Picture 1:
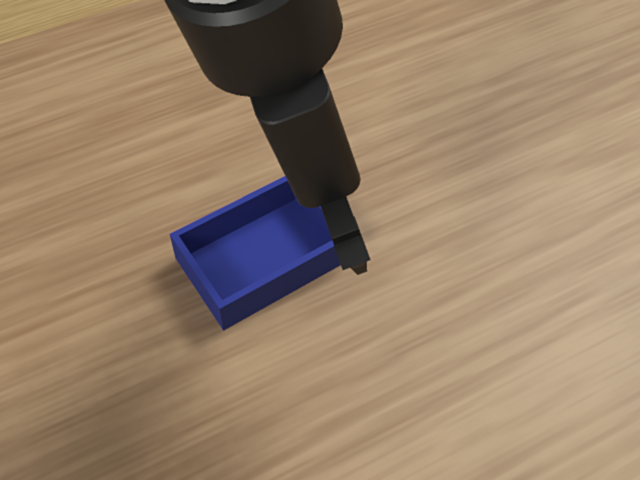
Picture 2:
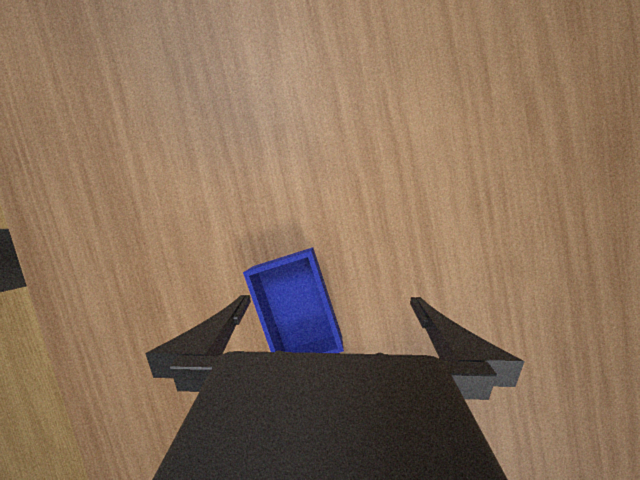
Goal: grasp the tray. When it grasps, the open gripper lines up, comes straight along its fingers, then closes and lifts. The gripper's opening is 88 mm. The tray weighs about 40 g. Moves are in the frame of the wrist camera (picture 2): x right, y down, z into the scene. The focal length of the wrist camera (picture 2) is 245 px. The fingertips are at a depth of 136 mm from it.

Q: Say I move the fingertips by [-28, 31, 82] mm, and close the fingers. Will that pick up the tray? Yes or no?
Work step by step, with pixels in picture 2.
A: Open fingertips: [245, 310] and [344, 312]
Their height above the table: 17 mm
Way in: clear.
The fingers overlap it by 12 mm from their tips.
Width at the pads: 64 mm
Once gripped, the pads press on it about 15° from head-on.
Weight: about 40 g
Center of mass: [296, 304]
The pads can hold that.
Answer: Yes

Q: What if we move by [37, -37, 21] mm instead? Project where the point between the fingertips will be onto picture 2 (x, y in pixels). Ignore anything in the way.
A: [386, 233]

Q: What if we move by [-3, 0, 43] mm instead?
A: [322, 284]

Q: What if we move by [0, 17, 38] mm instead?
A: [327, 310]

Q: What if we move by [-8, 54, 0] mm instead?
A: [315, 397]

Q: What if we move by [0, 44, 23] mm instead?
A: [328, 358]

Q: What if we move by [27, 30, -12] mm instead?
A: [383, 363]

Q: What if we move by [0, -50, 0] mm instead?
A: [329, 209]

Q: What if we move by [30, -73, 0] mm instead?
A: [384, 166]
